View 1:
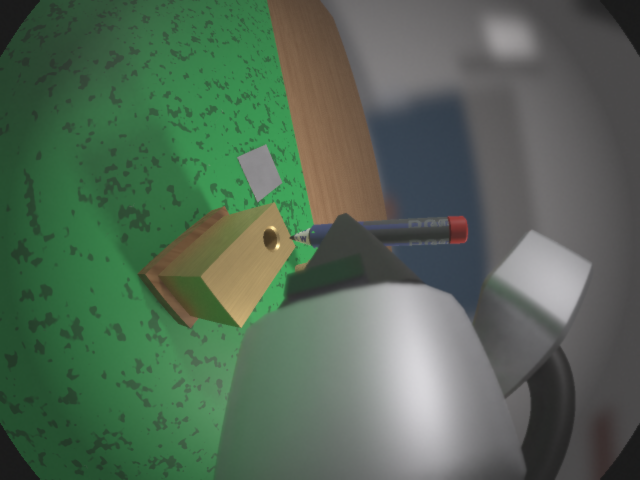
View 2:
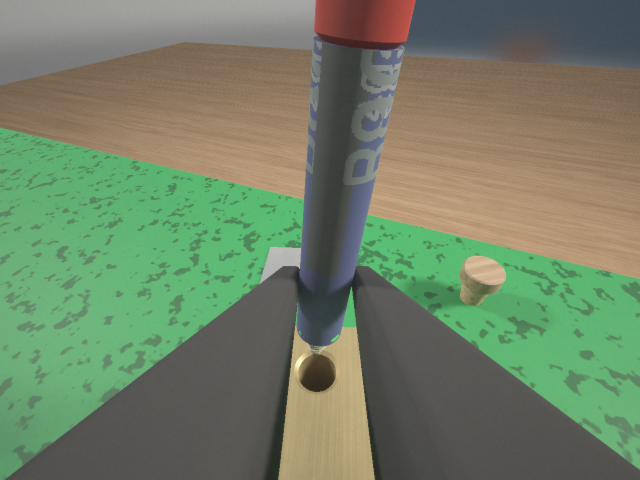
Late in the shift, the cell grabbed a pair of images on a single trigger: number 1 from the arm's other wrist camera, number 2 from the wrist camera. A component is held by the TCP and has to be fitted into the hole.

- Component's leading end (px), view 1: (289, 237)
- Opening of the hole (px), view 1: (271, 239)
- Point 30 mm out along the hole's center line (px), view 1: (311, 233)
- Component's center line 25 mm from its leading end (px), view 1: (328, 235)
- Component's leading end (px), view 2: (315, 354)
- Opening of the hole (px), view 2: (317, 370)
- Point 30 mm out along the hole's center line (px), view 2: (314, 325)
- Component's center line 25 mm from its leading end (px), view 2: (321, 309)
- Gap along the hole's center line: 15.5 mm
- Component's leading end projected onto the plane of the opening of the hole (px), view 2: (316, 375)
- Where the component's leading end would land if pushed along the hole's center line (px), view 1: (270, 240)

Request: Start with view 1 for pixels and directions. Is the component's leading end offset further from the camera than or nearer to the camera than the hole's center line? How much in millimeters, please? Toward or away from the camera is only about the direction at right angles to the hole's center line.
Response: 1.7 mm nearer

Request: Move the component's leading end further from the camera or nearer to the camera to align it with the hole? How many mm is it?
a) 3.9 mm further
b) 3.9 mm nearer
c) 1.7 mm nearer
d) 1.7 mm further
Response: d

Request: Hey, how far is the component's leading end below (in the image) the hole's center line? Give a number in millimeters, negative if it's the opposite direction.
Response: 0.9

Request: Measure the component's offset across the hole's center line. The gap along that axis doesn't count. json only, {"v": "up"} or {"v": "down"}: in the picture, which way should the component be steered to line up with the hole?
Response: {"v": "up"}

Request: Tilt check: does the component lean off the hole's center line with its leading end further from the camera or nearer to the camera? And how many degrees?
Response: 4° nearer

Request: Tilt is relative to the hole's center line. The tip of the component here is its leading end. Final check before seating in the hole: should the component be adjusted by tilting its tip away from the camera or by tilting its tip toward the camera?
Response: It should be adjusted by tilting its tip 4° away from the camera.

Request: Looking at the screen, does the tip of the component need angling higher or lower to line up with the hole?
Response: Lower

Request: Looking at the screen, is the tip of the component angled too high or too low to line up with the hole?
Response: Too high
